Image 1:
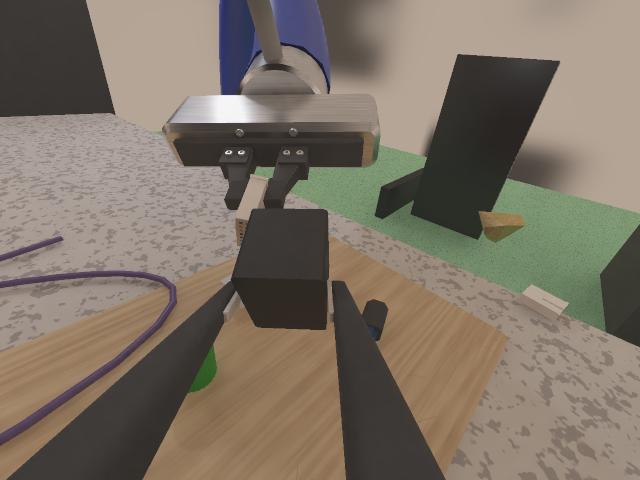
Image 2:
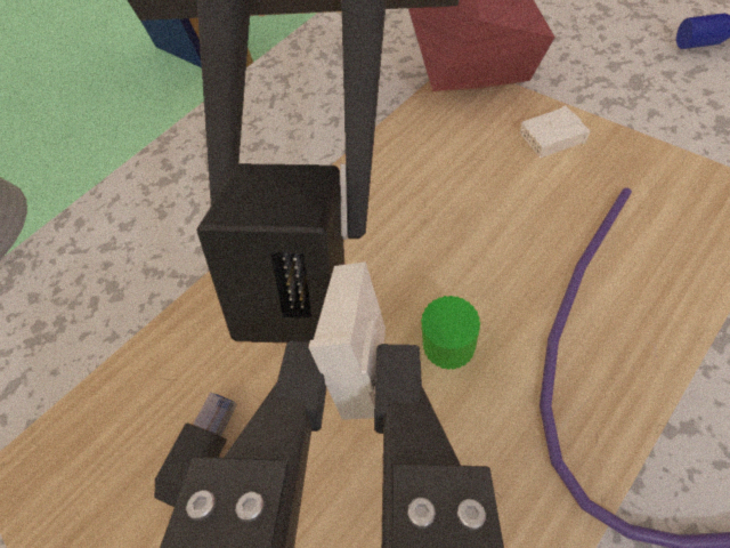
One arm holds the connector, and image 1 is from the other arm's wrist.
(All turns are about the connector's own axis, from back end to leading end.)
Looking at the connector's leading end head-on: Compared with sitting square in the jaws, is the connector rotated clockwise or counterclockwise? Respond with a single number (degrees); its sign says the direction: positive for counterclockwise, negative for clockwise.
-14

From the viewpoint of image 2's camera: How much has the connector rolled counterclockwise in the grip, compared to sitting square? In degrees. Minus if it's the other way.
+14

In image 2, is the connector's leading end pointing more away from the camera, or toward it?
Away

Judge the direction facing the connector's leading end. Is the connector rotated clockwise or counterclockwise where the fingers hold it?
Clockwise

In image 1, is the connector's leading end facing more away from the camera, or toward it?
Toward

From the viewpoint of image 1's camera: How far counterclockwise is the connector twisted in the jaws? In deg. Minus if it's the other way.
-14
